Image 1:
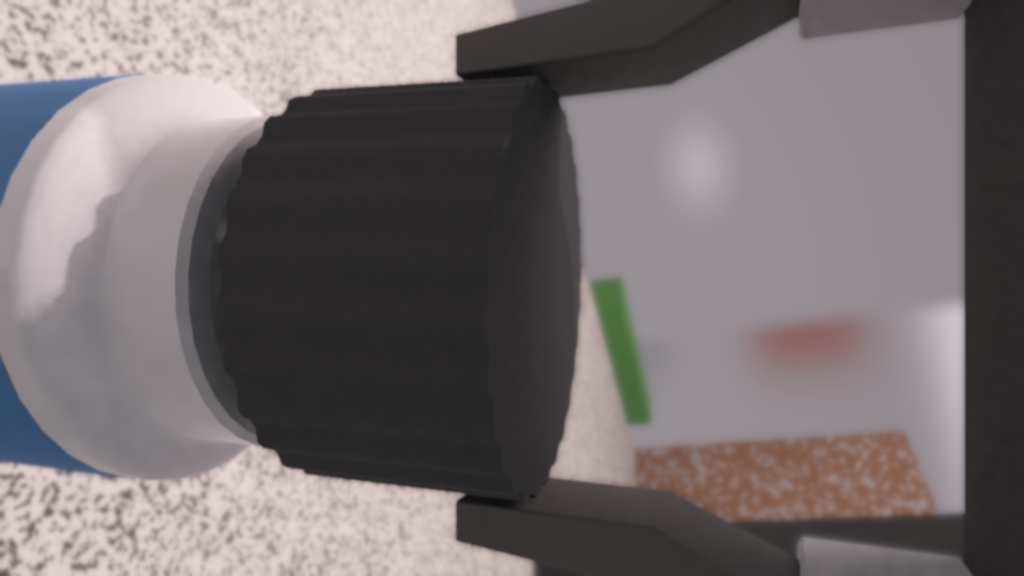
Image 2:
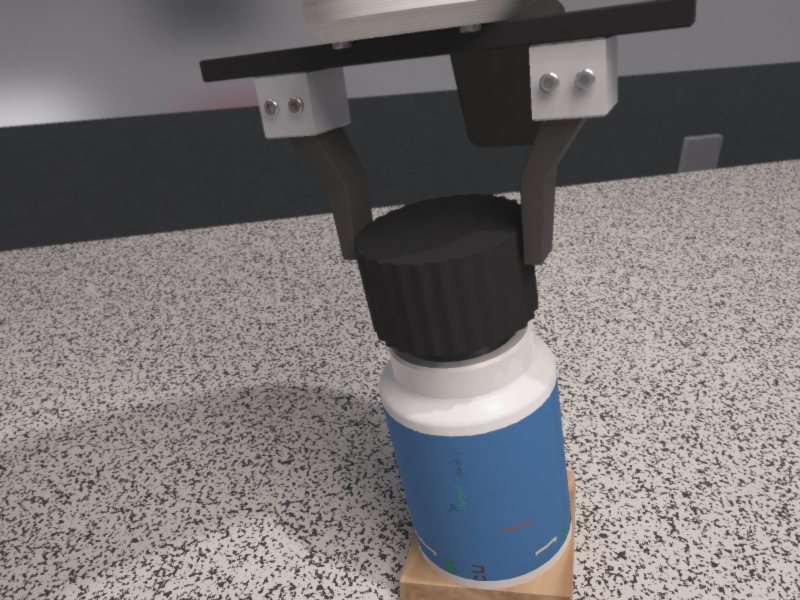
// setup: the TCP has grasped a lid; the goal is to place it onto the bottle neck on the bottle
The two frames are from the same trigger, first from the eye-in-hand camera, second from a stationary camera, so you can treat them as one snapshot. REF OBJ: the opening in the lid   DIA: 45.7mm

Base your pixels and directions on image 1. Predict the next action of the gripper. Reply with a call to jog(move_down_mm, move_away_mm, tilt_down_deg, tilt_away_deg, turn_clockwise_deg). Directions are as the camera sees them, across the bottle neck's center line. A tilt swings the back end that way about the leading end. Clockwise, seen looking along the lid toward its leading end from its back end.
jog(0.0, -0.1, 0, 0, 0)
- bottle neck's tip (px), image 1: (304, 281)
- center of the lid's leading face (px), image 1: (347, 283)
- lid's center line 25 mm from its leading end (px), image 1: (525, 288)
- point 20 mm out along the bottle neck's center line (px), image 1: (439, 285)
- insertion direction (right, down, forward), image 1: [-0.96, -0.03, 0.27]
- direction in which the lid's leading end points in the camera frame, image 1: [-0.96, -0.03, 0.27]
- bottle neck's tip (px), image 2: (457, 328)
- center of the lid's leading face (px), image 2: (454, 310)
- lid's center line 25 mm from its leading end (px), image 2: (441, 235)
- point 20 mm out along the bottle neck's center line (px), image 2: (447, 270)
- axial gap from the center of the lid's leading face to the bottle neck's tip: 6.6 mm
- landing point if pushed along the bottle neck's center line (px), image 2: (457, 328)
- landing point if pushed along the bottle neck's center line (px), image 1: (304, 281)
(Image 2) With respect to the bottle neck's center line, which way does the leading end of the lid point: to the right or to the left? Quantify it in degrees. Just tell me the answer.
0.0 degrees
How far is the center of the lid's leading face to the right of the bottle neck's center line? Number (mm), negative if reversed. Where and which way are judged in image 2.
0.0
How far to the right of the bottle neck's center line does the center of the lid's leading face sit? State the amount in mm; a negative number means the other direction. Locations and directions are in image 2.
0.0
